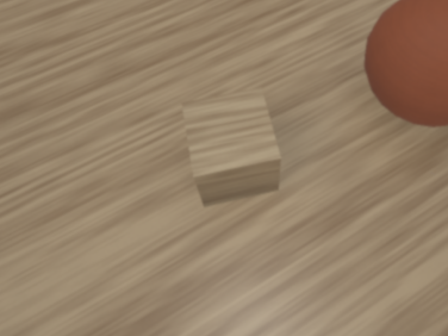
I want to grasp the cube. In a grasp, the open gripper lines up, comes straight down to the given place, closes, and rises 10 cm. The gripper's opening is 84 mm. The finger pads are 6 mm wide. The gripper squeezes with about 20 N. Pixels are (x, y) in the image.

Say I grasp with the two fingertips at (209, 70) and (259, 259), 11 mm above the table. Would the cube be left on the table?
No.
